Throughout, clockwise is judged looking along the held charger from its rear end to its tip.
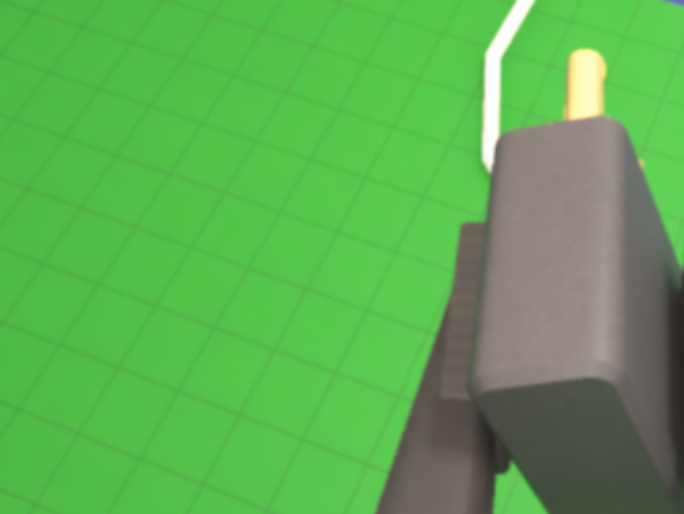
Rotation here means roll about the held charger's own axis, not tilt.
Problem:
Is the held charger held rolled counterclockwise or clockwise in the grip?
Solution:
Counterclockwise
